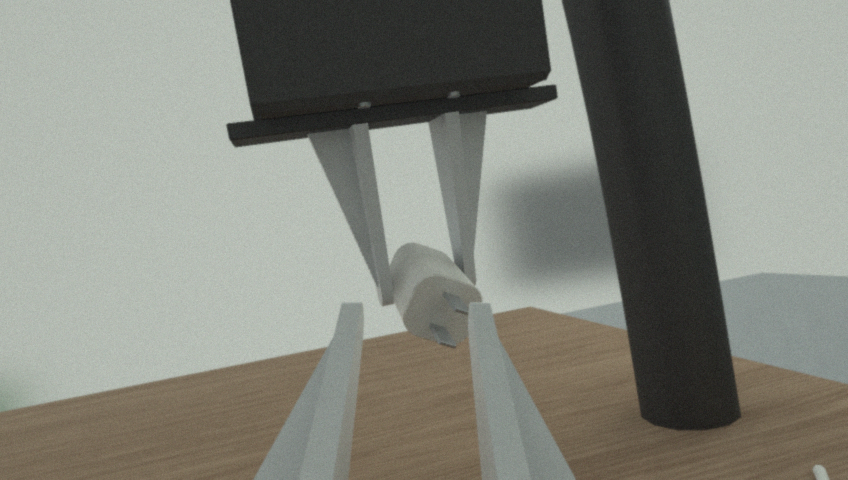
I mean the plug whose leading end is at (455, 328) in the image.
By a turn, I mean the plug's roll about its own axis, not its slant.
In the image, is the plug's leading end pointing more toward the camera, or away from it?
Toward
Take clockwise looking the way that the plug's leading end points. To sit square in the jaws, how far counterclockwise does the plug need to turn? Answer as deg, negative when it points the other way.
-29
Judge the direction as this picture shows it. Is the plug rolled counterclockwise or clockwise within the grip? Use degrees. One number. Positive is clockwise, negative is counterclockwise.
29
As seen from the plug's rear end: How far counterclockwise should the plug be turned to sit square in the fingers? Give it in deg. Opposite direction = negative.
-29
